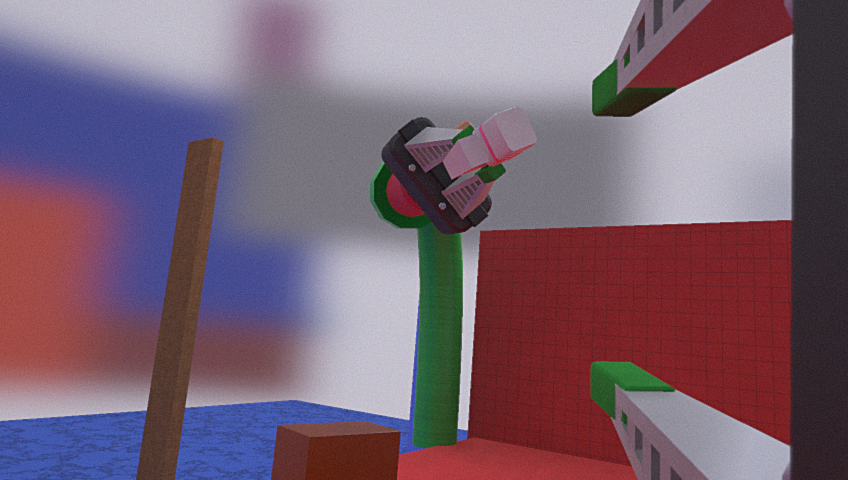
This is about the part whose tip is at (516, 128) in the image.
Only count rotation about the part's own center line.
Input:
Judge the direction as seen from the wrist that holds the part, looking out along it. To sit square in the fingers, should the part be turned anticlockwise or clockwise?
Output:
Clockwise

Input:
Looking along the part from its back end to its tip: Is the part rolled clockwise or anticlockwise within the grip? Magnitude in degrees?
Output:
16° anticlockwise
